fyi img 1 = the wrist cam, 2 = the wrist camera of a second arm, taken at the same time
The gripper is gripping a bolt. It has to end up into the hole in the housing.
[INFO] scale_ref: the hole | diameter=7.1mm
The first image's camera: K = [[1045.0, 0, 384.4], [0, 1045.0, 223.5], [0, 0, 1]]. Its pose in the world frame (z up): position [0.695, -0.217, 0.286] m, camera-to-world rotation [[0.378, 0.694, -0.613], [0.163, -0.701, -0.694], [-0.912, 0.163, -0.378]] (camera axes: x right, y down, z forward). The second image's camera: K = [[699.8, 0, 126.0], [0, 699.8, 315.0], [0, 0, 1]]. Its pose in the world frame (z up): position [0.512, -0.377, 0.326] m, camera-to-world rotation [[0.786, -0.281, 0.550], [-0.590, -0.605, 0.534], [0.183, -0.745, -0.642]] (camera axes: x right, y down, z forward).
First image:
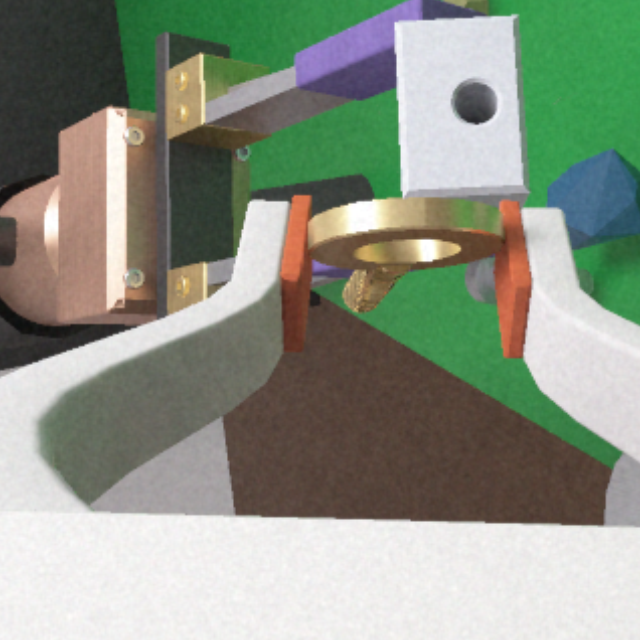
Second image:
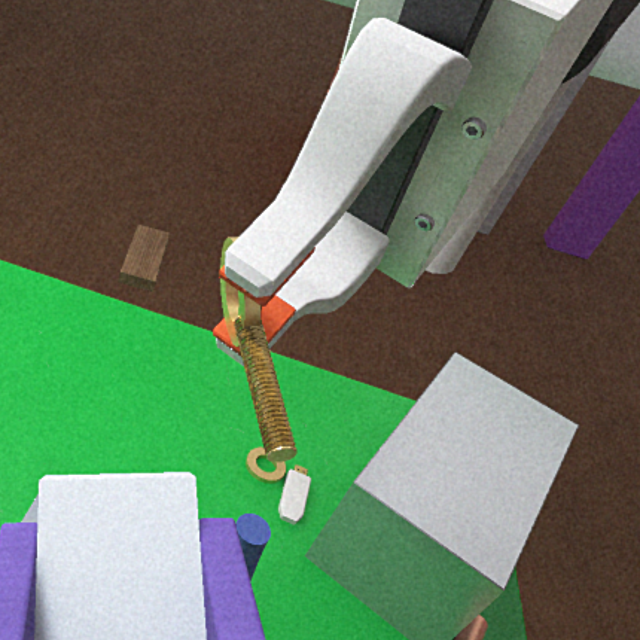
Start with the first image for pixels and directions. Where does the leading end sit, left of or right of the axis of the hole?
Left
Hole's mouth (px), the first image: [476, 102]
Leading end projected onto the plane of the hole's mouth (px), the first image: [361, 295]
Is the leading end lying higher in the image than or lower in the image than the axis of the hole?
Lower
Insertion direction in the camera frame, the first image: [0.04, 0.16, 0.99]
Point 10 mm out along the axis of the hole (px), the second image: [116, 440]
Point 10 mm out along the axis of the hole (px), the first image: [479, 84]
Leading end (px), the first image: [361, 295]
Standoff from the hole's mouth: 0.7 mm
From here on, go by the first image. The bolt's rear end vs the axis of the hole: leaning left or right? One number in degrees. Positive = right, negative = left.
+12
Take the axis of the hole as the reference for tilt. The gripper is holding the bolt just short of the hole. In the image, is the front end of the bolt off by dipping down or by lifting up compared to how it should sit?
down
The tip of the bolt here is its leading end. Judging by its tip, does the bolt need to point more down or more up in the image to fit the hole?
up
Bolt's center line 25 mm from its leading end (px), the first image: [386, 262]
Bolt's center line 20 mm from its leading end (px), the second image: [259, 366]
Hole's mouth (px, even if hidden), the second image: [116, 487]
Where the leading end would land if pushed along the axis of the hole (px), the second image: [282, 459]
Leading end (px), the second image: [282, 455]
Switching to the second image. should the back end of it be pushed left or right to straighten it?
right
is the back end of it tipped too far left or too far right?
left
